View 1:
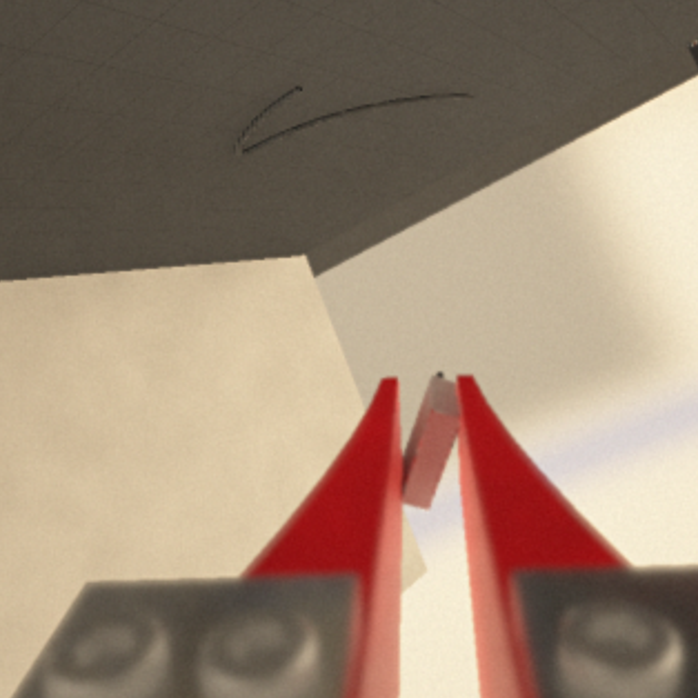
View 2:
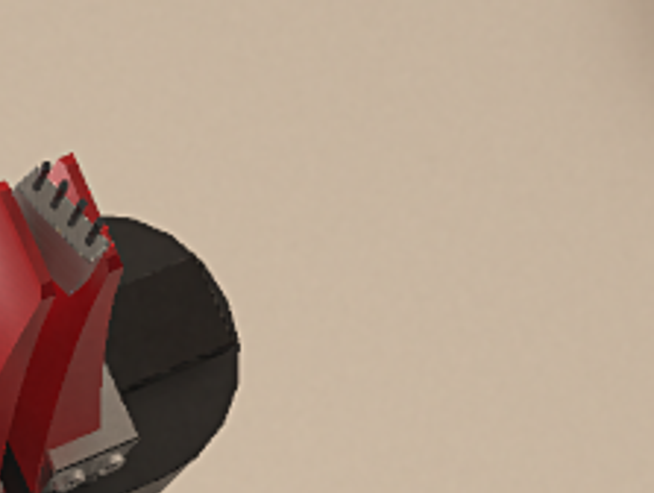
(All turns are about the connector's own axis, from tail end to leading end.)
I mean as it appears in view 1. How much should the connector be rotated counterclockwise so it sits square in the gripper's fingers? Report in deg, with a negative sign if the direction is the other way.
21
